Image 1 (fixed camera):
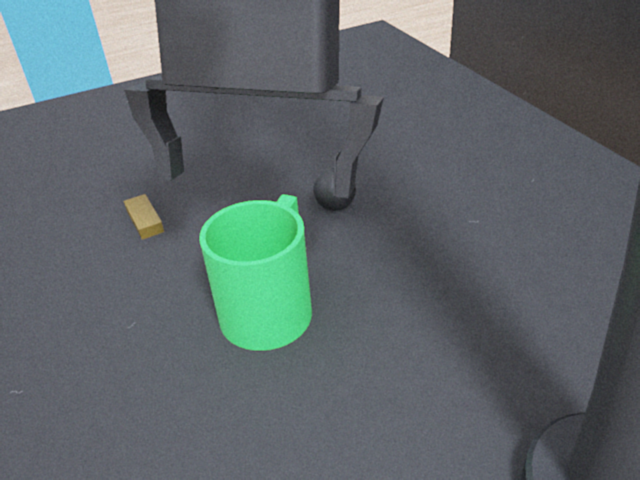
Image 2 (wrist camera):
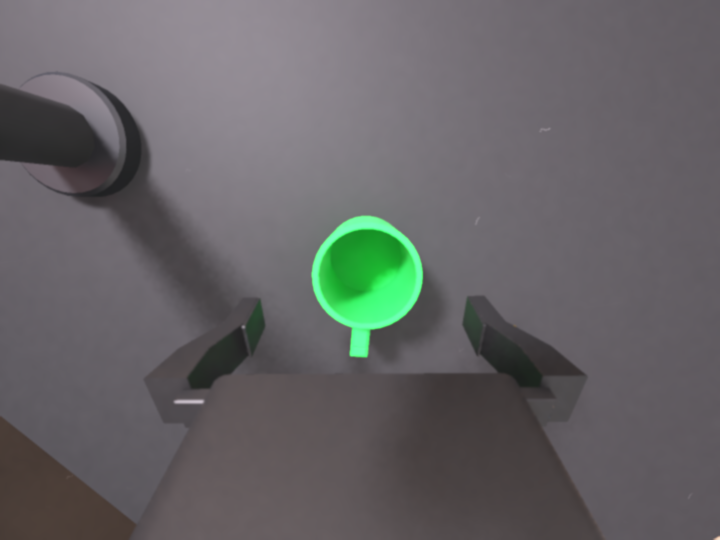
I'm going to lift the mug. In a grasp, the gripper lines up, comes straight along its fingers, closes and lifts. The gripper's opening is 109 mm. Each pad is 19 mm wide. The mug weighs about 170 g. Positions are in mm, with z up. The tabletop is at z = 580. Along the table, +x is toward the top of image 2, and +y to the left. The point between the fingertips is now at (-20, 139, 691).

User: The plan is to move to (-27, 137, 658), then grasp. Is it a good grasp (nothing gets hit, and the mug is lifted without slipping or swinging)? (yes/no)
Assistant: no
